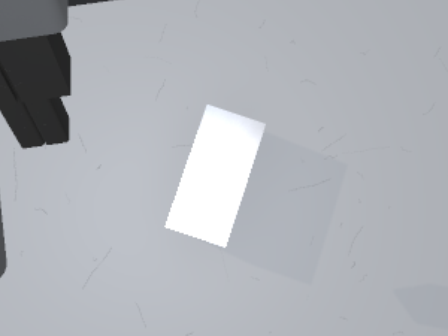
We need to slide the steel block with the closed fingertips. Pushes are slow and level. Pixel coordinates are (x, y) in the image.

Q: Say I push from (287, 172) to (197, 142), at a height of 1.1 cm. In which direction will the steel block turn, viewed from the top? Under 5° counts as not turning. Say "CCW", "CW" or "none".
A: CCW
